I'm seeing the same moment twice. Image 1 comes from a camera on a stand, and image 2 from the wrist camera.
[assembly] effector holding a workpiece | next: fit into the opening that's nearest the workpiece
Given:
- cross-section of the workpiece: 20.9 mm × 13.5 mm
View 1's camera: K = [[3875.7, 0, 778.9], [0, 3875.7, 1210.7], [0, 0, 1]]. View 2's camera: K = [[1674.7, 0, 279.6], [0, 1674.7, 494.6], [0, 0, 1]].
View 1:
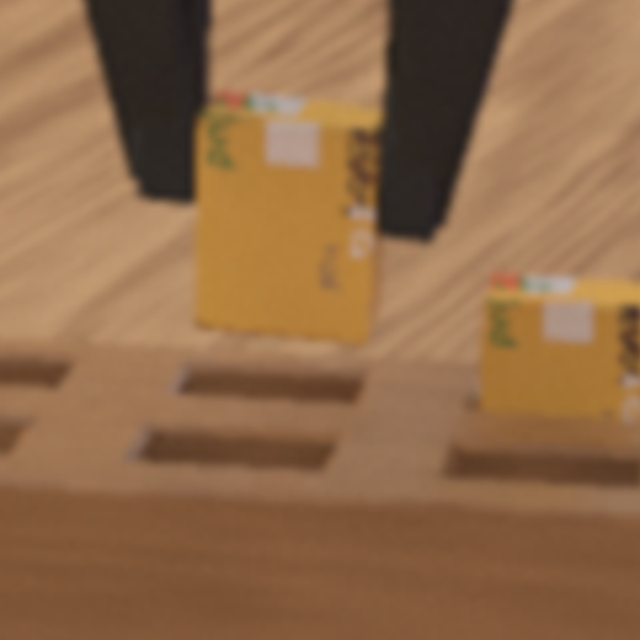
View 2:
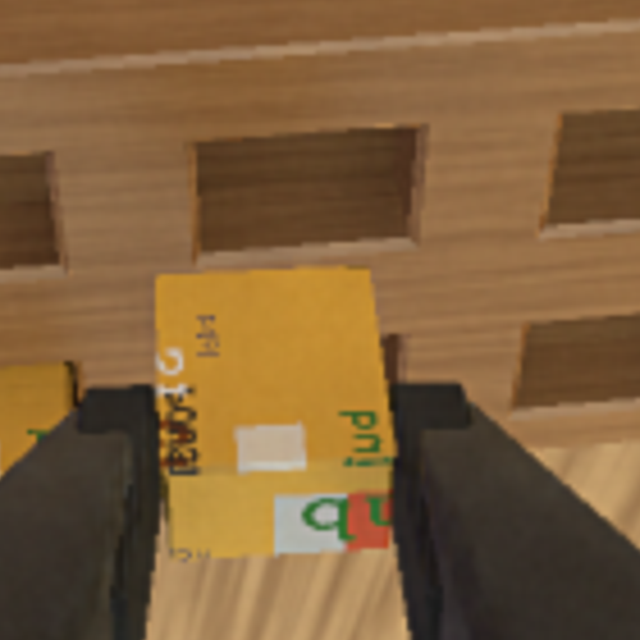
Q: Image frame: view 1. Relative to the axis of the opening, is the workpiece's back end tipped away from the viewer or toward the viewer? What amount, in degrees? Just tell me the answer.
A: Toward, 1°
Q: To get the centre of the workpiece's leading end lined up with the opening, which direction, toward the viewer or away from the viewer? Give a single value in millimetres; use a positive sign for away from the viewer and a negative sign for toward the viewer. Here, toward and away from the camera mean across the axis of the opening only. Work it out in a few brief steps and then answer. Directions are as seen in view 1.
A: View 1: leading end at (287,323), opening at (234,446)
View 2: leading end at (262,315), opening at (307,197)
Let g be the gap along the axis, d the offset away from view 1's camera, and s the offset to the right in view 1
s ≈ 6.6 mm
In view 1 it looks 14.8 mm out along the axis: 0.96 g + 0.27 d = 14.8
In view 2 it looks 10.7 mm out along the axis: 0.67 g + 0.74 d = 10.7
Solving: g = 15.2 mm, d = 0.7 mm
So: -0.7
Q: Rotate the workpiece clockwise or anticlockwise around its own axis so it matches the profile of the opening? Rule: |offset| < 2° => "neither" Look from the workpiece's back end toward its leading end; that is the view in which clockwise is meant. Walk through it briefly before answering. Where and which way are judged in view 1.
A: Across its leading end, its midline runs from (206,315) to (368,332)
Matched to the opening, that would run from (206,315) to (368,332)
So it's rolled about 0°
So: neither
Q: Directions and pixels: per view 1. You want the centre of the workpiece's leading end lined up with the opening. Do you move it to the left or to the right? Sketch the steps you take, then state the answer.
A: Leading end at (287,323), opening at (234,446)
Gap along the axis ≈ 15.2 mm
Pushed straight in, it lands at (288,445)
Its miss has a component of 53.9 px to the right
Scale that way ≈ 8.18 px/mm
Offset = 53.9 / 8.18 = 6.6 mm
So: Left
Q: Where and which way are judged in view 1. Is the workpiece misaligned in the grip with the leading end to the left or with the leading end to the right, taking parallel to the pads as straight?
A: Right
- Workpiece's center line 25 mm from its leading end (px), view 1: (295,116)
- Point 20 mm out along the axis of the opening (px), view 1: (232,284)
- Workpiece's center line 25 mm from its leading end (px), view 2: (278,507)
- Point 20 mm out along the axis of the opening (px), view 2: (332,333)
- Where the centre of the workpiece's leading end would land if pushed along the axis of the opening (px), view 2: (247,213)
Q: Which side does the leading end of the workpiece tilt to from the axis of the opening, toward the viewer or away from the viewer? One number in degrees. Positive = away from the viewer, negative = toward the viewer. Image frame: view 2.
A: +1
